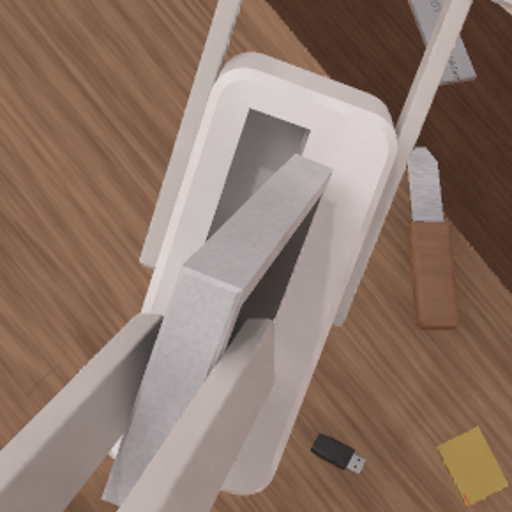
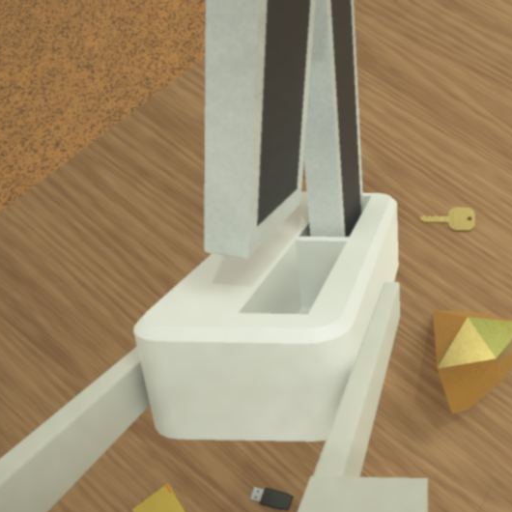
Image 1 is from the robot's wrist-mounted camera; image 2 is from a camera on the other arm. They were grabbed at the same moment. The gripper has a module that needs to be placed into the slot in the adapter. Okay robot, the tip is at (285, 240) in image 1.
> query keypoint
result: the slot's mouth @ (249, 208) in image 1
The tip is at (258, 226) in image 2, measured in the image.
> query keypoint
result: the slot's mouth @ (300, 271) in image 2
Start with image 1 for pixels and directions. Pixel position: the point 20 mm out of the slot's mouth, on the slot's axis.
(242, 240)
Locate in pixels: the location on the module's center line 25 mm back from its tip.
(257, 277)
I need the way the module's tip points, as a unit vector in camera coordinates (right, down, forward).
[0.02, -0.31, 0.95]
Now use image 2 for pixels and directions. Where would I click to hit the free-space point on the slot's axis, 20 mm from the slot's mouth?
(291, 175)
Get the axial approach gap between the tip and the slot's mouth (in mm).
9 mm
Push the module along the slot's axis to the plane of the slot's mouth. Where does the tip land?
(263, 269)
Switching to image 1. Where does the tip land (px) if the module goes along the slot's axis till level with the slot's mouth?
(286, 225)
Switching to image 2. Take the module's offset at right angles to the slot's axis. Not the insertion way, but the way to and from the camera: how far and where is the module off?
3 mm too far from the camera
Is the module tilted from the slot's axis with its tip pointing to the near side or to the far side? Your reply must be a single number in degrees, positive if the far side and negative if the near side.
4
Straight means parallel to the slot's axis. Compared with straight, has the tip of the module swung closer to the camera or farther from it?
farther
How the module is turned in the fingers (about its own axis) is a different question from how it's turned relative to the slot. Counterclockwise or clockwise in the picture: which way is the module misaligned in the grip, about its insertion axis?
clockwise
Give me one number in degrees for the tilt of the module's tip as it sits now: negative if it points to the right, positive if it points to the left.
+9°
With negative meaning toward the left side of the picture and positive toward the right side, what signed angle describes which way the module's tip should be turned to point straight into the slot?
+9°
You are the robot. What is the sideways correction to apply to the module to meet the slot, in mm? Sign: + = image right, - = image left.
+7 mm
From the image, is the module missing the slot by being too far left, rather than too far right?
Yes
